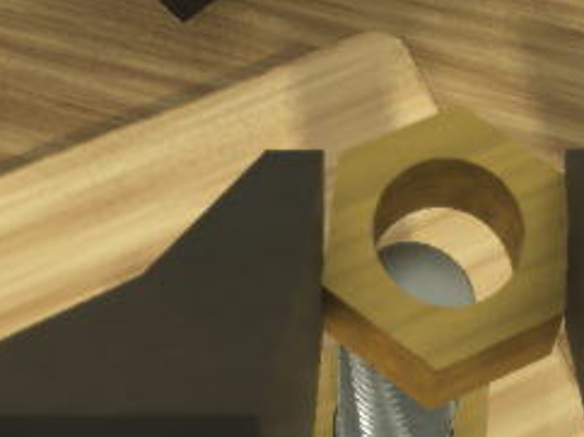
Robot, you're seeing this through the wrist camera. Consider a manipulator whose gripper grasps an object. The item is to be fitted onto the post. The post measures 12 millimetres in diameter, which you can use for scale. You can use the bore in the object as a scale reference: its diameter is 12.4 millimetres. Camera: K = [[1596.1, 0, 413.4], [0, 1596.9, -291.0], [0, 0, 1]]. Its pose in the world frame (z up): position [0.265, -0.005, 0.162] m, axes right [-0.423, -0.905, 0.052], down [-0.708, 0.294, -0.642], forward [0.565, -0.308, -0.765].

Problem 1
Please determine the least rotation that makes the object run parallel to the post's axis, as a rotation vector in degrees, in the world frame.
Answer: [0, -1, 0]
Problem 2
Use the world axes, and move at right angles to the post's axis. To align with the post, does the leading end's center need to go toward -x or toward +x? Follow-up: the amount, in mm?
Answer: -x, 0.7 mm
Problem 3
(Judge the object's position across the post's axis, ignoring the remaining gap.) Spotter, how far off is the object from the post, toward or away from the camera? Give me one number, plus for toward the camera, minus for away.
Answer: -2.3 mm
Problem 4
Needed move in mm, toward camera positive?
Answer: 2.3 mm
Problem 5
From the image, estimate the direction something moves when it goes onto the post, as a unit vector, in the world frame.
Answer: [0.00, 0.00, -1.00]
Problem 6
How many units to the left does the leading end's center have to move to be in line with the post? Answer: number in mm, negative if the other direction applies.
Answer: 2.3
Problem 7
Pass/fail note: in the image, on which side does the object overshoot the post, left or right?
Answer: Right
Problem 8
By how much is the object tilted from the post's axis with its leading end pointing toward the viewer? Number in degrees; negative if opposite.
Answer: 0
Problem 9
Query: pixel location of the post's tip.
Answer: (409, 305)
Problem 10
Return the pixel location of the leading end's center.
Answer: (441, 277)
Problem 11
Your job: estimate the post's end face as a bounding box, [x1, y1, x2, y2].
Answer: [342, 239, 476, 375]
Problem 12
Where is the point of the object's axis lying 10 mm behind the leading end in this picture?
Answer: (448, 230)
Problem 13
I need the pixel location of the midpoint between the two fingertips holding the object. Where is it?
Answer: (444, 234)
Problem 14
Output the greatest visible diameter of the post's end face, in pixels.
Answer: 136 px
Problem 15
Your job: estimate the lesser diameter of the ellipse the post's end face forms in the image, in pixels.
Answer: 133 px
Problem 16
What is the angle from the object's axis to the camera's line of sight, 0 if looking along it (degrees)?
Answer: 21°
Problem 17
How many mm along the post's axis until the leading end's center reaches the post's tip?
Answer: 1.4 mm
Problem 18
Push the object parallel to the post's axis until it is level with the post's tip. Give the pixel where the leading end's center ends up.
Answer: (440, 283)
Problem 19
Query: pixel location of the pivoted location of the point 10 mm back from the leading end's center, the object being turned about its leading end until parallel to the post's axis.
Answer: (449, 231)
